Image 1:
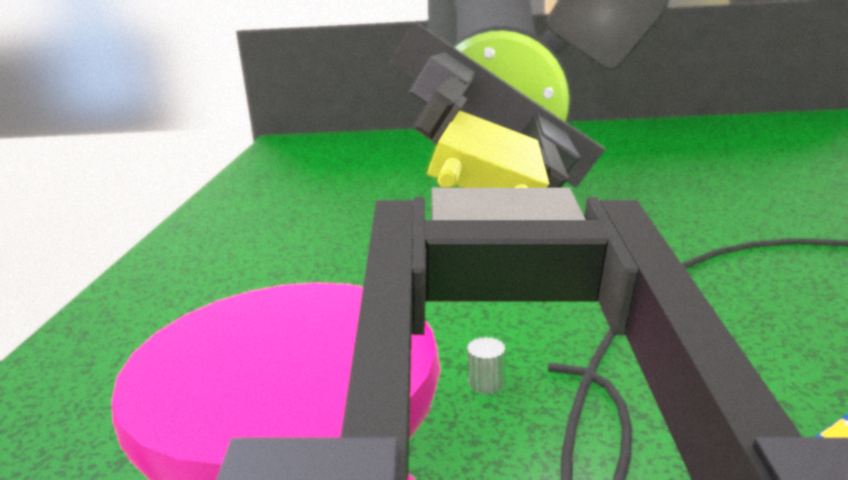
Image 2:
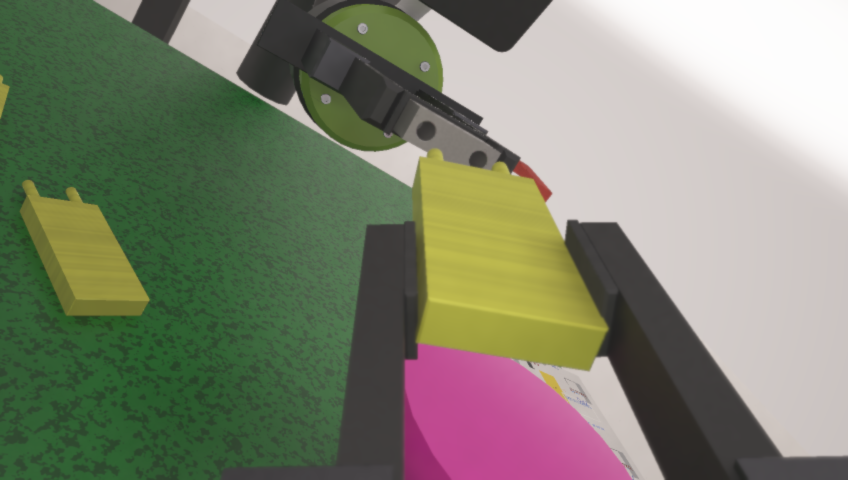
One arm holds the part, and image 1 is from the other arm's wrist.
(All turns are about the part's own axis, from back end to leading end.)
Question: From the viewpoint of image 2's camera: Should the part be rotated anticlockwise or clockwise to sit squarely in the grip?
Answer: anticlockwise

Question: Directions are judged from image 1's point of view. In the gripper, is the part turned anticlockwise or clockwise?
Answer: anticlockwise
